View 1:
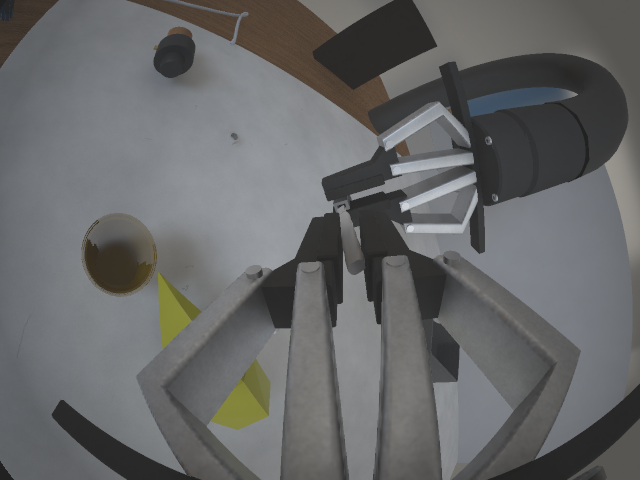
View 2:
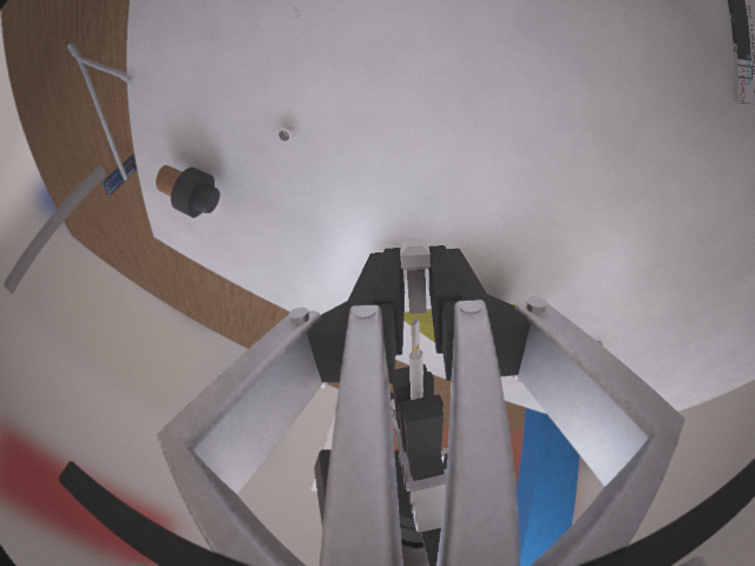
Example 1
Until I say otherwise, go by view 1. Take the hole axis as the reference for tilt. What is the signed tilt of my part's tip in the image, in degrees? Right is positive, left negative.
-5°
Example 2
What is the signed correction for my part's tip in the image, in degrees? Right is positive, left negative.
5°
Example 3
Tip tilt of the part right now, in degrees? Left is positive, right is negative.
+5°
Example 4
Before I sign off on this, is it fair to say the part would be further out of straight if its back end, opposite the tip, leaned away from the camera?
No
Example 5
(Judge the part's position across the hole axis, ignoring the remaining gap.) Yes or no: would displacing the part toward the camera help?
No
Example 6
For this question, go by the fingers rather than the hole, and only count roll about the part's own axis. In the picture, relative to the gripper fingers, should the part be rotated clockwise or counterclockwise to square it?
It should be rotated clockwise.
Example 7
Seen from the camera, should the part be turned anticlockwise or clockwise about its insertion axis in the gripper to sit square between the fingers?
Clockwise
